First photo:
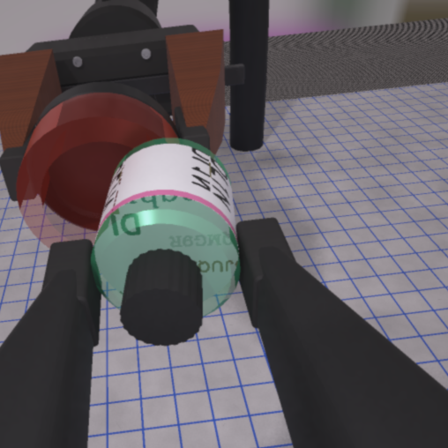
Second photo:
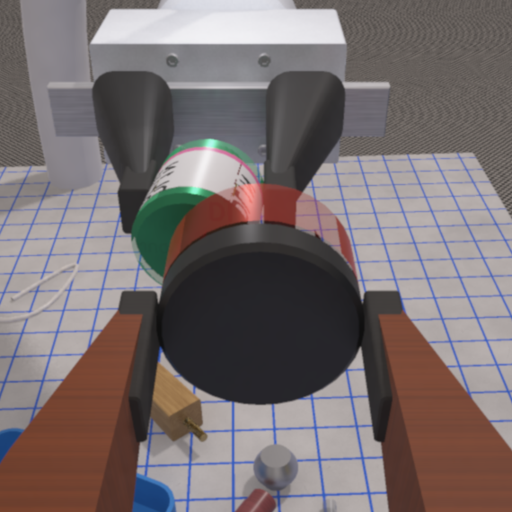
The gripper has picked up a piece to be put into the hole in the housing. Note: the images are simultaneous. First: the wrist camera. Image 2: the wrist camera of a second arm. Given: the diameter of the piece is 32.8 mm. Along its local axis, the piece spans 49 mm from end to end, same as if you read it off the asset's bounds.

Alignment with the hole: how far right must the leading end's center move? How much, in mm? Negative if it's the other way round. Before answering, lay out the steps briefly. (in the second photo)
Leading end at (189, 251), hole at (260, 267)
Gap along the axis ≈ 3.4 mm
Pushed straight in, it lands at (188, 258)
Its miss has a component of 72.7 px left
Scale that way ≈ 3.78 px/mm
Offset = 72.7 / 3.78 = 19.2 mm
=> 19.2

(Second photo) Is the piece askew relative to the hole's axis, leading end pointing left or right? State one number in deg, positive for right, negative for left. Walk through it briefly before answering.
Leading end at (189, 251)
30 mm back along its center line: (209, 196)
If it were straight, that would be at (197, 196)
The difference has a component of 12.1 px right
At about 3.34 px/mm, that's 12.1 / 3.34 = 3.6 mm
Its back end leans asin(3.6 / 30) = 7° that way, so its leading end points left
=> -7

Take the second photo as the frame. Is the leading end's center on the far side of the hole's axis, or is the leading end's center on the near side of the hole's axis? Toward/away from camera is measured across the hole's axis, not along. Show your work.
The second photo: leading end at (189, 251), hole at (260, 267)
The first photo: leading end at (171, 190), hole at (105, 200)
Let g be the gap along the axis, d the offset away from the second photo's camera, and s the offset to the right in the second photo
s ≈ -19.2 mm
In the second photo it looks 4.3 mm out along the axis: 0.56 g - 0.83 d - 0.07 s = 4.3
In the first photo it looks -4.2 mm out along the axis: 0.52 g + 0.81 d + 0.26 s = -4.2
Solving: g = 3.4 mm, d = -1.2 mm
=> Near side

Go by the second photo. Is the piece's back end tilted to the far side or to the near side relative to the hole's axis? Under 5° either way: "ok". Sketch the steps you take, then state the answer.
Leading end at (189, 251)
30 mm back along its center line: (209, 196)
If it were straight, that would be at (197, 196)
The difference has a component of 1.2 px to the near side
At about 2.96 px/mm, that's 1.2 / 2.96 = 0.4 mm
Its back end leans asin(0.4 / 30) = 1° that way, so its leading end points to the far side
=> ok
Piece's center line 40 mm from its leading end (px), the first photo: (163, 289)
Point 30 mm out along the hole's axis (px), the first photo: (101, 267)
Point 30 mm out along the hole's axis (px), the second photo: (260, 210)
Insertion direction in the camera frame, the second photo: [0.00, 0.61, -0.79]
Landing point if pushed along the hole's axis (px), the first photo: (170, 184)

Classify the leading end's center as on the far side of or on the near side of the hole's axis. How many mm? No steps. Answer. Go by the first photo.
Near side, 4.6 mm

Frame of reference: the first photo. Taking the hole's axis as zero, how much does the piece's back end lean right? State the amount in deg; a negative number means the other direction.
-7
